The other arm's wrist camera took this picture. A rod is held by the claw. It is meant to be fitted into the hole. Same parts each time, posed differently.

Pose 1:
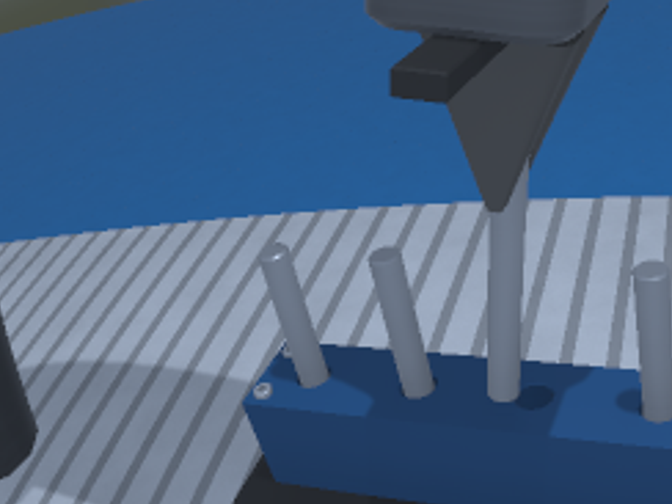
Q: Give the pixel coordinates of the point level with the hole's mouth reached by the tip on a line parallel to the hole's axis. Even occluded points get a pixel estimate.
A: [503, 395]
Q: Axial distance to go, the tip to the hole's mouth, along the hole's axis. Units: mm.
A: 0.8 mm

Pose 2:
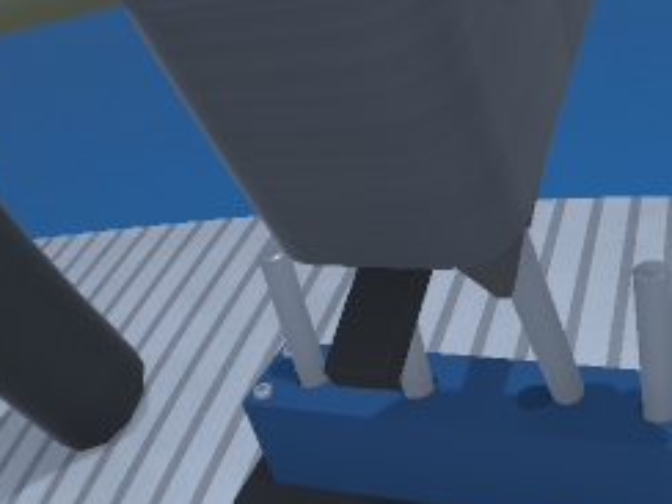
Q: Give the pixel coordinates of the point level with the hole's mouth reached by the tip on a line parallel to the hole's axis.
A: [569, 400]
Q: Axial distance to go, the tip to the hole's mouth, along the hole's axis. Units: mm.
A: 3.6 mm

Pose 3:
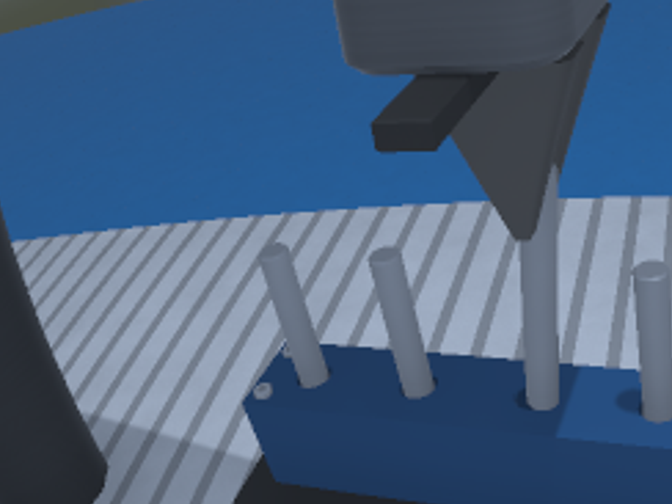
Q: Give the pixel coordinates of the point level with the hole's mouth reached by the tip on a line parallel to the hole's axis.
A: [543, 402]
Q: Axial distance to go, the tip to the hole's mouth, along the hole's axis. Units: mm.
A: 0.7 mm

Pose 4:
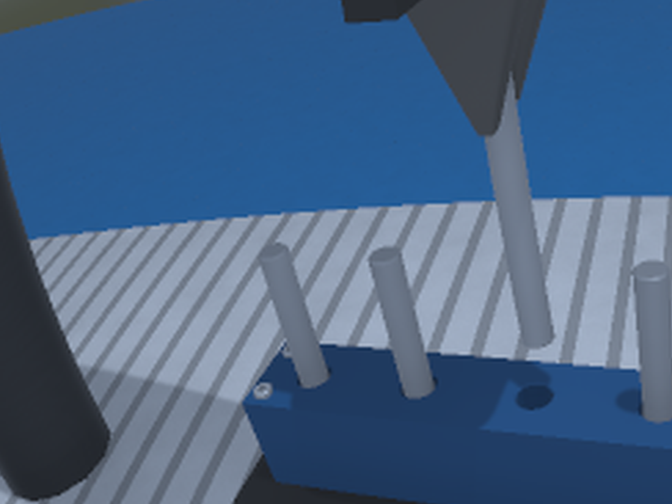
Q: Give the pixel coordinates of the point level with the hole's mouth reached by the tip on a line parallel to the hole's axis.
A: [545, 384]
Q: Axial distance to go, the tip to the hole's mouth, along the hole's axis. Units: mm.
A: 15.8 mm

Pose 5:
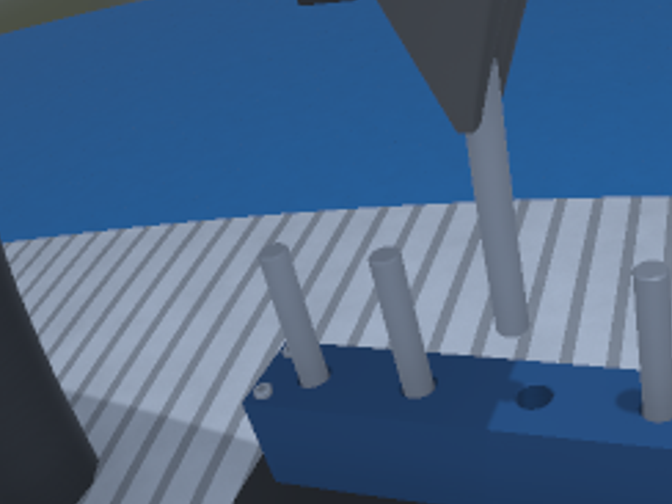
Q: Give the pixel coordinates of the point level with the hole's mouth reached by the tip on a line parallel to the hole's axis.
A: [525, 394]
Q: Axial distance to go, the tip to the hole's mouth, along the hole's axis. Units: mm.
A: 24.0 mm

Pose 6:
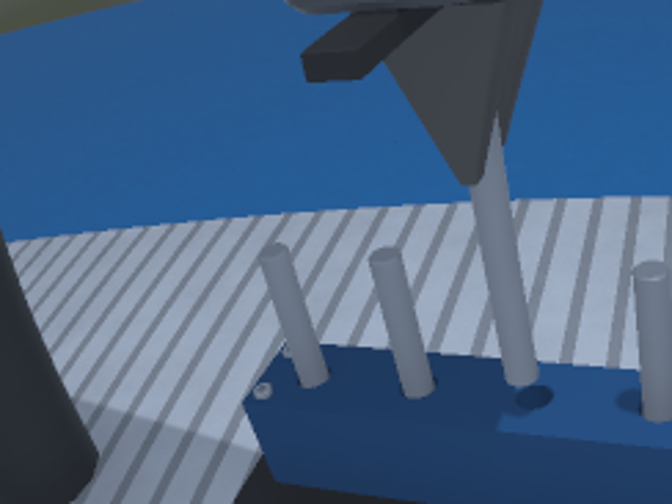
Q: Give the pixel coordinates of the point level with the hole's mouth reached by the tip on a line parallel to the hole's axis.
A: [528, 407]
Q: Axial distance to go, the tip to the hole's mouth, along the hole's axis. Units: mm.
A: 11.1 mm

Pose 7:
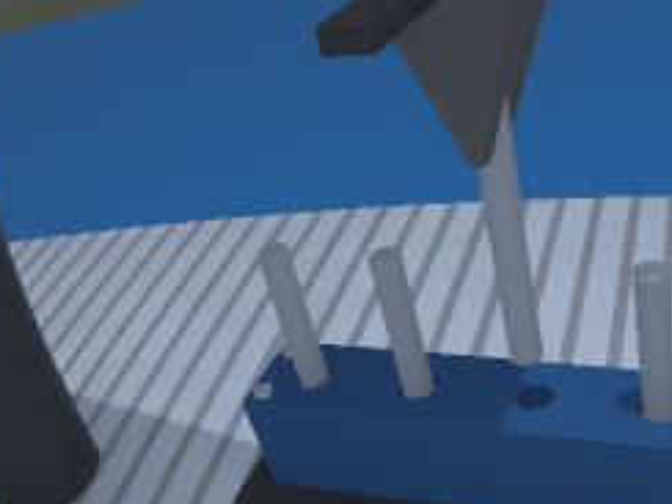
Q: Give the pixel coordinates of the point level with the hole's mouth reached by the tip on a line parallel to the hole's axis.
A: [534, 395]
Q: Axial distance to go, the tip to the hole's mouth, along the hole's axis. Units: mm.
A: 14.4 mm

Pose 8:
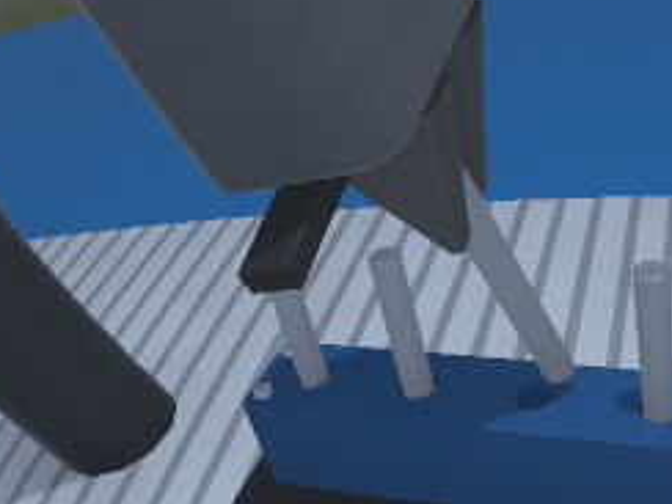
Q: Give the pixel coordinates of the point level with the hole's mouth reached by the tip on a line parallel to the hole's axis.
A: [562, 388]
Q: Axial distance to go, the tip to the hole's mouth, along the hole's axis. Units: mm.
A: 6.6 mm
